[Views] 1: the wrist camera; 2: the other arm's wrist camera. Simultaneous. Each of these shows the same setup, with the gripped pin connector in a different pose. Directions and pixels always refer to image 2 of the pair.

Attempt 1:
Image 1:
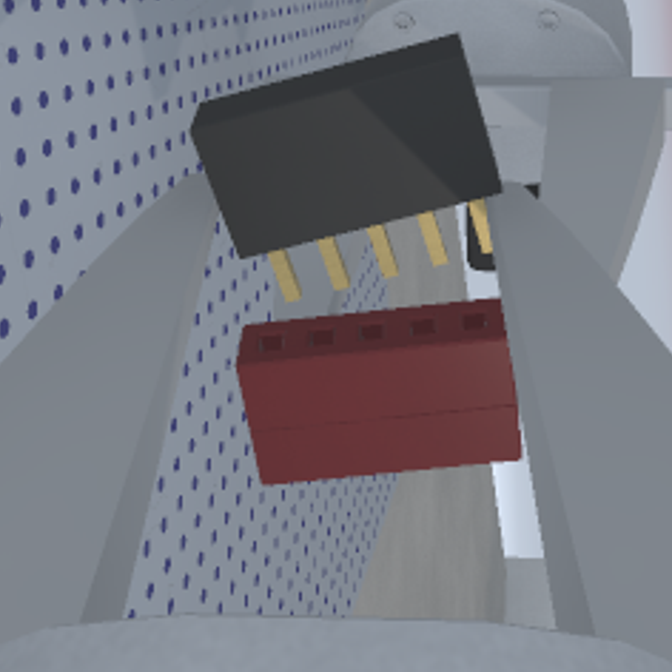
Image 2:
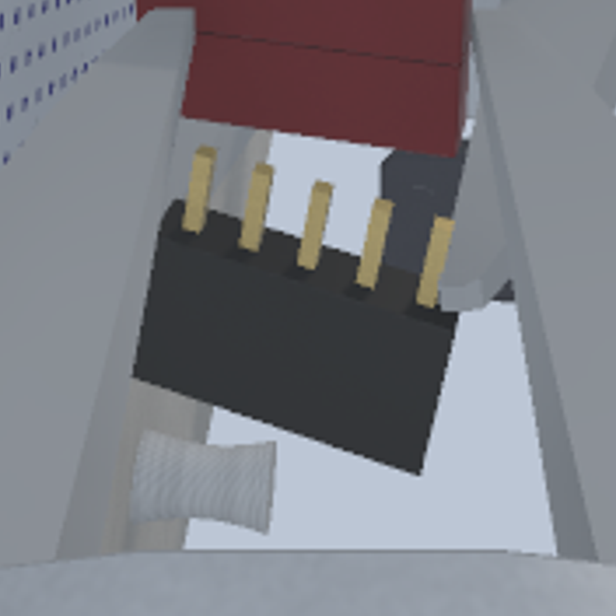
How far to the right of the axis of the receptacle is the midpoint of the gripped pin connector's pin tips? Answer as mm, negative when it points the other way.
+3
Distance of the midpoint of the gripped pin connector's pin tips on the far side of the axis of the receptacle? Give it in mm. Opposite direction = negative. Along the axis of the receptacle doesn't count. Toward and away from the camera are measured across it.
-5
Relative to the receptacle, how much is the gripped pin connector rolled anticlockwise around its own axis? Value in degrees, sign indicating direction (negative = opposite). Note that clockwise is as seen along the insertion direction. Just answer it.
0
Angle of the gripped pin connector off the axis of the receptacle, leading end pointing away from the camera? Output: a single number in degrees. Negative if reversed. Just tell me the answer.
-2
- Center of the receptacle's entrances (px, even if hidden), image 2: [301, 115]
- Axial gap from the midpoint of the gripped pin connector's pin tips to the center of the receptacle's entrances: 7 mm

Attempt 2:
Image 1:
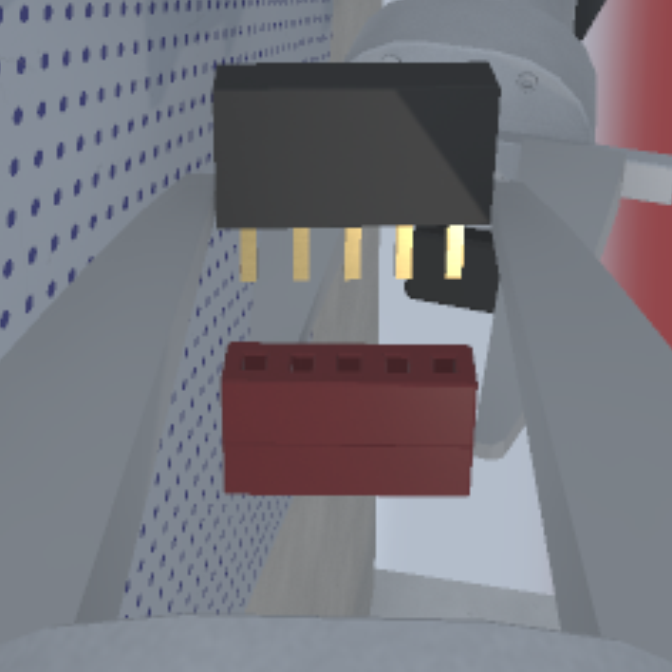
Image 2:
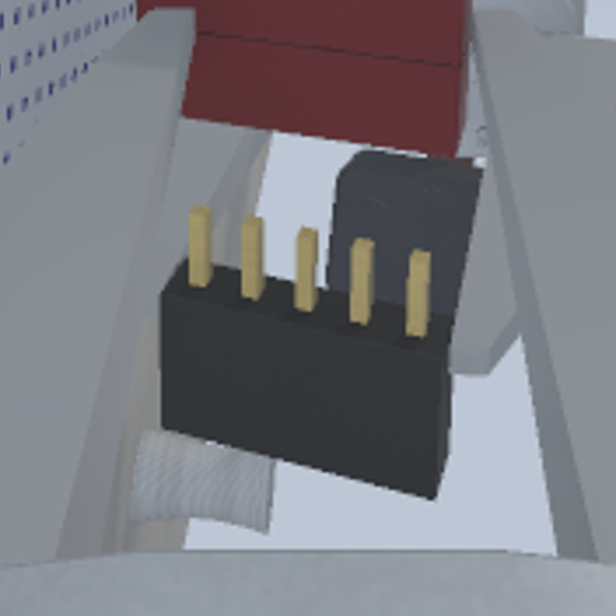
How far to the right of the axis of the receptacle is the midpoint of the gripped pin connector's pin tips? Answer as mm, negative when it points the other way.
+1
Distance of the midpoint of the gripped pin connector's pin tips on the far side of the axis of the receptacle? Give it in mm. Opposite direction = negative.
+4
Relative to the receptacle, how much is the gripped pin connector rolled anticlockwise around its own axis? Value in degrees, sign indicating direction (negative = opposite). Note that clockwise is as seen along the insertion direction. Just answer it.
+4
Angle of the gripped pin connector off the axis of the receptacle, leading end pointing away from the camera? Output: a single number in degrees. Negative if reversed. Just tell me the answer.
0
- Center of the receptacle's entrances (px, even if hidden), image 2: [301, 115]
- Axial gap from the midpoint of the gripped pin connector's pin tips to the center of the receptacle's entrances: 20 mm

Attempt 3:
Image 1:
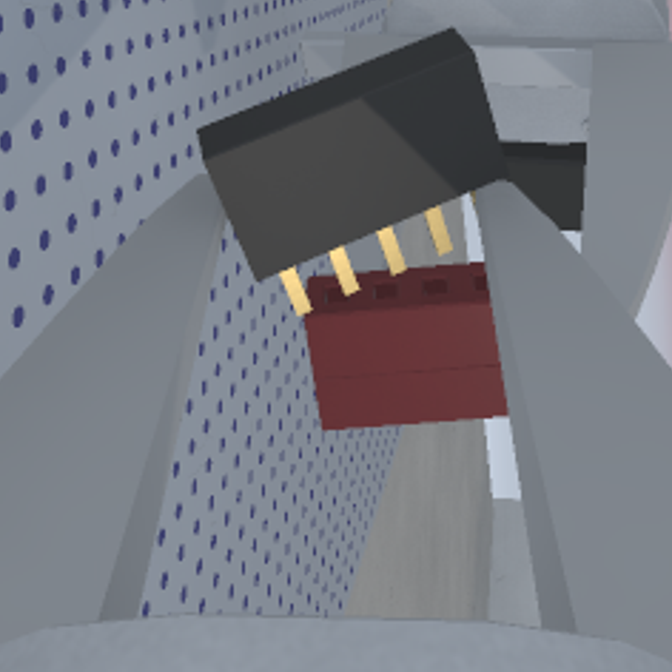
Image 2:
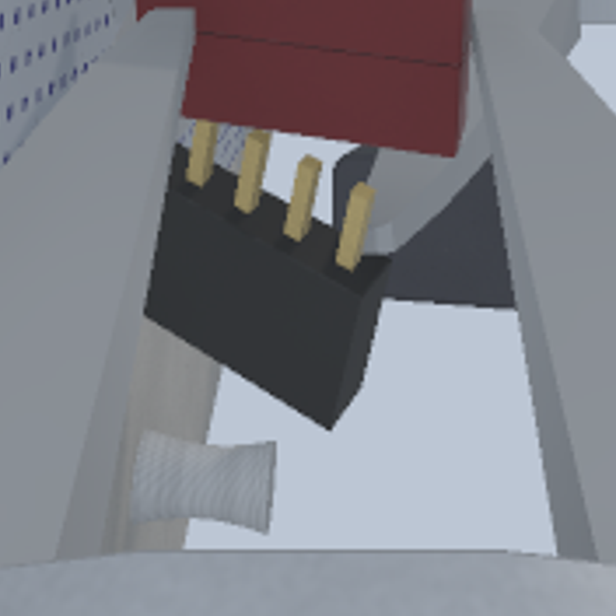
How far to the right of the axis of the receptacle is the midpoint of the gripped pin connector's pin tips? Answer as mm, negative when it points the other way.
-6
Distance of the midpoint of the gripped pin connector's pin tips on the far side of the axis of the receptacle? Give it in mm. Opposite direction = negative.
+1
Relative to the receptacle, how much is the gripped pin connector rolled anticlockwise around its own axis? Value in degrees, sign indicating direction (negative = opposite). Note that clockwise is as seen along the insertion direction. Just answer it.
+15
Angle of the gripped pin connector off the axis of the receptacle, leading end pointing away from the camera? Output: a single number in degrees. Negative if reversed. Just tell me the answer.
-7
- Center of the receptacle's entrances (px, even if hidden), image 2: [301, 115]
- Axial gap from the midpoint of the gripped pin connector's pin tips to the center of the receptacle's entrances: 4 mm
